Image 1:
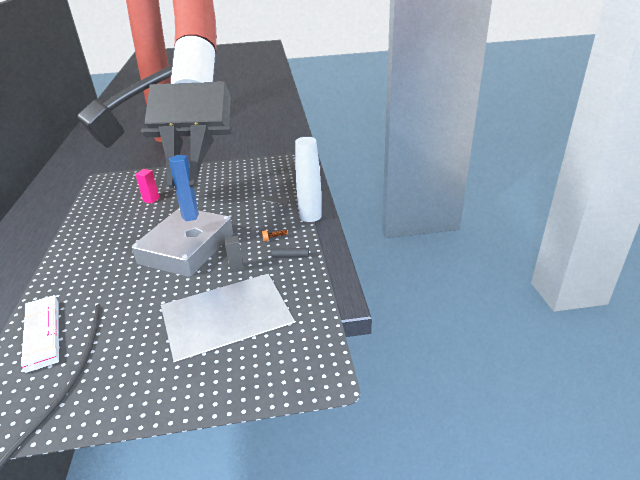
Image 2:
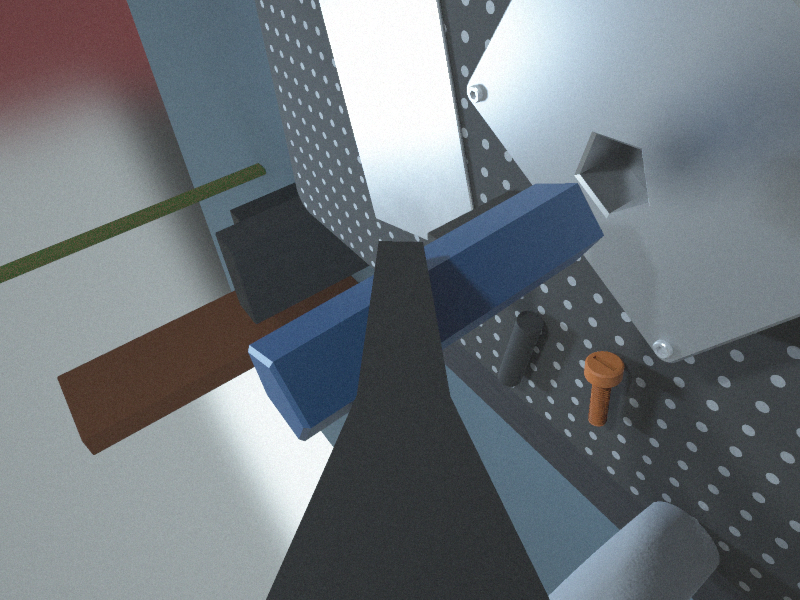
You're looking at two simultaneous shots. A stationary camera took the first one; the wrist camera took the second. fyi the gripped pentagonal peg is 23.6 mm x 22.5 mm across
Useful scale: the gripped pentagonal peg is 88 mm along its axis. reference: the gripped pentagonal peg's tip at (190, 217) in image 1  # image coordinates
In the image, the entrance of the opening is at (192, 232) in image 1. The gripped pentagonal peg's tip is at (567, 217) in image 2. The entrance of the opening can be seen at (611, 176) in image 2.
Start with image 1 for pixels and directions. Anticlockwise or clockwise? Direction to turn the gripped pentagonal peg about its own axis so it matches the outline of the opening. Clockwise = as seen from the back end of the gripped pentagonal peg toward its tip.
clockwise
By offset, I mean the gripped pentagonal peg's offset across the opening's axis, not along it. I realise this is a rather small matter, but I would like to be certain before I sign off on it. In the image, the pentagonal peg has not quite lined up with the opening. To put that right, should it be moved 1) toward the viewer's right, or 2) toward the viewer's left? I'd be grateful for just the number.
2
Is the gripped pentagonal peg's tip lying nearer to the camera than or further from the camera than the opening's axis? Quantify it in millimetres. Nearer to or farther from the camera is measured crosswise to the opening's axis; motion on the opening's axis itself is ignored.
3.7 mm further
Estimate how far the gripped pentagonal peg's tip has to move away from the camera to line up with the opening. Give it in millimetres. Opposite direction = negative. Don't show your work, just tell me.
-3.7
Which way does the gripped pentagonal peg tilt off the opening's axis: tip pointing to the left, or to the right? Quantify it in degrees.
1° left
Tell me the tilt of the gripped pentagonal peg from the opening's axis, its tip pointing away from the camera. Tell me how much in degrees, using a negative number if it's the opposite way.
-1
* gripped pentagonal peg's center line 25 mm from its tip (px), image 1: (187, 201)
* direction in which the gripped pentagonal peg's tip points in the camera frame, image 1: [0.04, 0.84, 0.54]
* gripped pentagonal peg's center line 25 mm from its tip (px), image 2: (498, 259)
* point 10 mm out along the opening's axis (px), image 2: (587, 190)
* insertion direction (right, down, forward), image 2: [0.80, -0.45, 0.39]
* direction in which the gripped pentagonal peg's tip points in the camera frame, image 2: [0.79, -0.47, 0.40]
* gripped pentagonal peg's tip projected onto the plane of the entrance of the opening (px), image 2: (622, 186)
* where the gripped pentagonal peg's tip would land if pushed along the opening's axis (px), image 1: (193, 231)
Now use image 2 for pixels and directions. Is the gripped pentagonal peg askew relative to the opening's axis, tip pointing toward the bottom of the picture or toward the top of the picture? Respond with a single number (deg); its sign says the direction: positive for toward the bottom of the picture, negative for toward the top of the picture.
-1
